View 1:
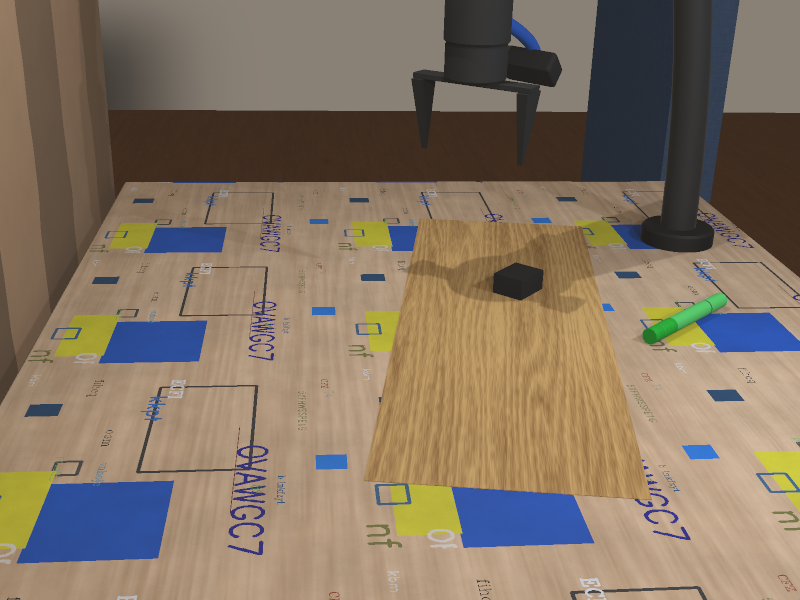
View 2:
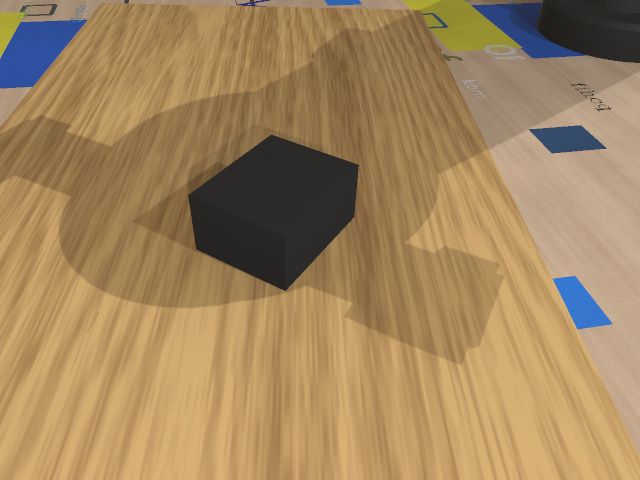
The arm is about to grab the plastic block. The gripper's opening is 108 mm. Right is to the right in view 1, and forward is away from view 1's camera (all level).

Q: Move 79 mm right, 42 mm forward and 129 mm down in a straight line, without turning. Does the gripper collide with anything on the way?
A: No.
